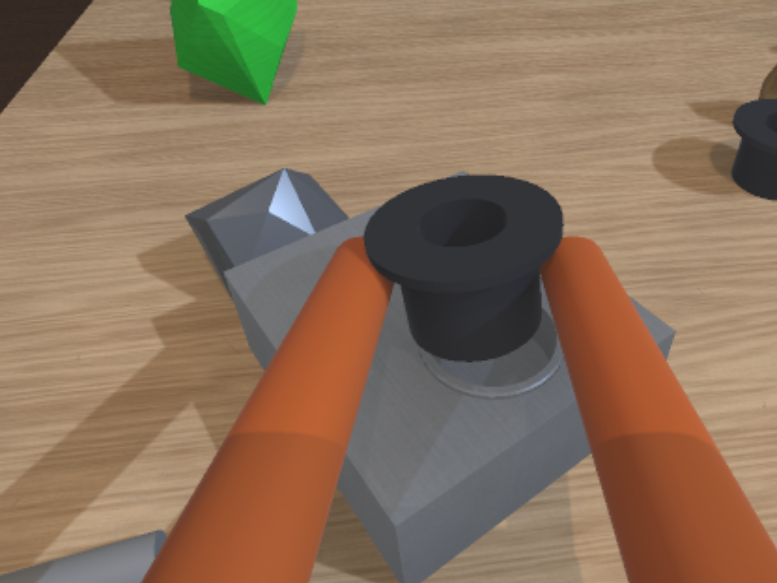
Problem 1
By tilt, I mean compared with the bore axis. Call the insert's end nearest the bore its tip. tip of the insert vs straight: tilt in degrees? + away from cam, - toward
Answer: -7°
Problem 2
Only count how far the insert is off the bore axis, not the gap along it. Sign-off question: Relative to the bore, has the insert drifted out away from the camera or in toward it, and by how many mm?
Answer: In toward the camera, 1.7 mm
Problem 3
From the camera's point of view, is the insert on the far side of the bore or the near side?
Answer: The near side
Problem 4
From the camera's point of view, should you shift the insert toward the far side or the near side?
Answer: The far side
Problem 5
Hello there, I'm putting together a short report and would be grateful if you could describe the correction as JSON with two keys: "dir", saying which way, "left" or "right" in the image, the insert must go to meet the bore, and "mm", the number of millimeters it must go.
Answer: {"dir": "right", "mm": 3.3}
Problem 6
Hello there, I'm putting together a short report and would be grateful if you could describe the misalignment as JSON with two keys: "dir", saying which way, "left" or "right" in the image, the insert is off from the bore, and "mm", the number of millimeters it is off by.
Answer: {"dir": "left", "mm": 3.3}
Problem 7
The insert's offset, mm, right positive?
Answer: -3.3 mm
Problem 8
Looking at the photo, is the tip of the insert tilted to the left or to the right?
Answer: To the right.
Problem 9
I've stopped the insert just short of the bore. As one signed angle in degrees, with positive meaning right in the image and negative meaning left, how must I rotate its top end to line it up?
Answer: 7°
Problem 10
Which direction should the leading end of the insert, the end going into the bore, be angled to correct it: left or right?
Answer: left
